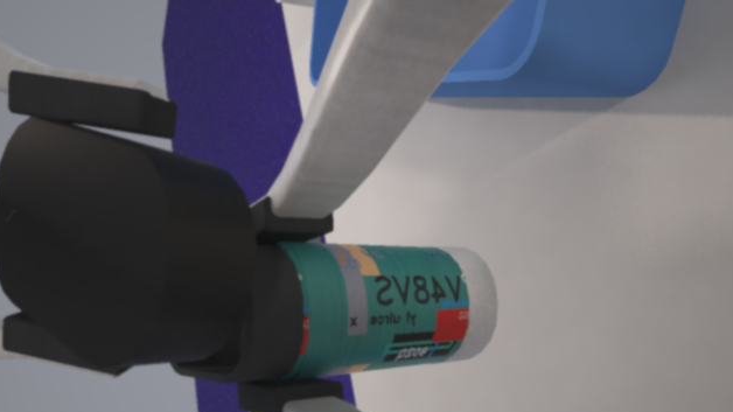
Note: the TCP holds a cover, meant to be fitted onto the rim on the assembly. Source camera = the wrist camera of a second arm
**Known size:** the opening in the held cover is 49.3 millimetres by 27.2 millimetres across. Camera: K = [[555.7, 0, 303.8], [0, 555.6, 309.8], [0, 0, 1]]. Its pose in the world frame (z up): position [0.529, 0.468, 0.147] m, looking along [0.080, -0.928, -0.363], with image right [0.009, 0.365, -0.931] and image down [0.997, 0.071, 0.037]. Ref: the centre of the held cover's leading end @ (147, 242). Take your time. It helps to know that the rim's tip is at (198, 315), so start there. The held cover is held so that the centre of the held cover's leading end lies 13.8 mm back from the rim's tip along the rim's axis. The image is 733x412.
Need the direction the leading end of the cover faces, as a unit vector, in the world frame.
[0.07, -0.49, -0.87]
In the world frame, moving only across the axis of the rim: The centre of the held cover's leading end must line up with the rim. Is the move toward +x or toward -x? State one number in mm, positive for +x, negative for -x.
+14.1
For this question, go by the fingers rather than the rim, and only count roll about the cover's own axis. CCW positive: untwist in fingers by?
+4°
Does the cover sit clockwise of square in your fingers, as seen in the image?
Yes
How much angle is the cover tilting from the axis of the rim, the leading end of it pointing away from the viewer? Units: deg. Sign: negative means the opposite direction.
+18
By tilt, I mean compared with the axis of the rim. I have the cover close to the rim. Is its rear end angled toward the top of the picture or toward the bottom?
Top
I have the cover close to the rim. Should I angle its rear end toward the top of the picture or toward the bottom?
Bottom
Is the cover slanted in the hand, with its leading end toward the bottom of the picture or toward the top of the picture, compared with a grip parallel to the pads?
down
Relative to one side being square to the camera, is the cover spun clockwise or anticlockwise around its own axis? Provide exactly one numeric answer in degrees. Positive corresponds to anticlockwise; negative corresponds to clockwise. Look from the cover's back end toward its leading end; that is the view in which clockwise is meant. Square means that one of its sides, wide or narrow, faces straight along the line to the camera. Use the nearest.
-12
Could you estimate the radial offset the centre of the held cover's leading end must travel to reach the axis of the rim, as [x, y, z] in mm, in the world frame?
[14.1, -10.9, 2.4]
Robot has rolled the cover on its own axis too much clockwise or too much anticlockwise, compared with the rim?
clockwise
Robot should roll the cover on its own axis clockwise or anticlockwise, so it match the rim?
anticlockwise
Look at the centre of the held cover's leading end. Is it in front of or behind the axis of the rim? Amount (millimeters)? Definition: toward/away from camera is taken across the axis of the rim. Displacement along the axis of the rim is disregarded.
11.5 mm in front
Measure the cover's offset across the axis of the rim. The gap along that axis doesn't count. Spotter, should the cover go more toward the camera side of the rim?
No
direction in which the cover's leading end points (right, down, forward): [0.63, 0.00, 0.77]
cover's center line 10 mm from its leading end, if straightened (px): (86, 240)
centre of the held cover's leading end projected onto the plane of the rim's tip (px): (220, 244)
